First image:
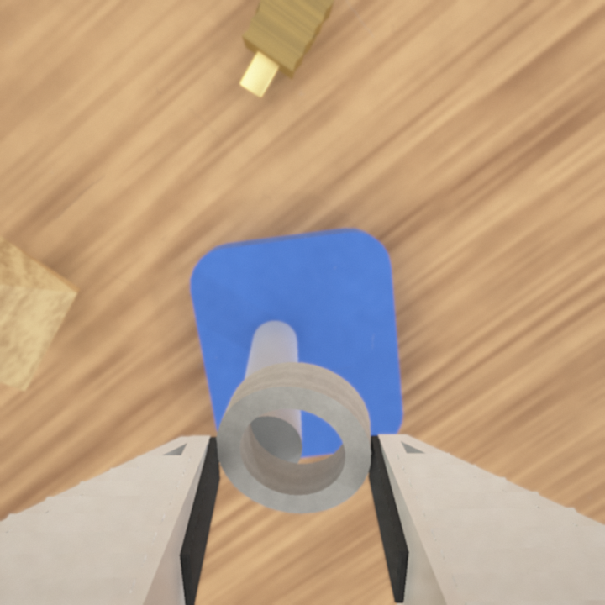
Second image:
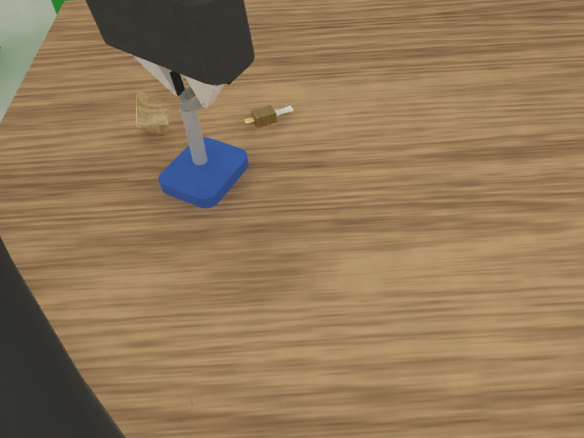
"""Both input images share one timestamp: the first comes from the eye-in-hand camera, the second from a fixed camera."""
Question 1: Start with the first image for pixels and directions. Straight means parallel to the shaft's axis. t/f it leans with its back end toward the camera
false

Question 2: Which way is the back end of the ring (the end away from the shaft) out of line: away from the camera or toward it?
Away from the camera

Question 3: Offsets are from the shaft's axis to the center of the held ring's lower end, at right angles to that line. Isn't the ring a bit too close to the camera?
Yes

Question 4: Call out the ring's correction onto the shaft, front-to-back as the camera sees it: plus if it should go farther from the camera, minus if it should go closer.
+7.4 mm

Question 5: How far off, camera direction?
7.4 mm too close to the camera.

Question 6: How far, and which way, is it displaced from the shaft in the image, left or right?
5.7 mm right

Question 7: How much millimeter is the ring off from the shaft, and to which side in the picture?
5.7 mm to the right

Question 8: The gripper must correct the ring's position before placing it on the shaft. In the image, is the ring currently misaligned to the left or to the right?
To the right

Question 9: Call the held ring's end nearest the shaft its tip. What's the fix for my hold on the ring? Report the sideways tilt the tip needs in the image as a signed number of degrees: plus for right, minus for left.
-8°
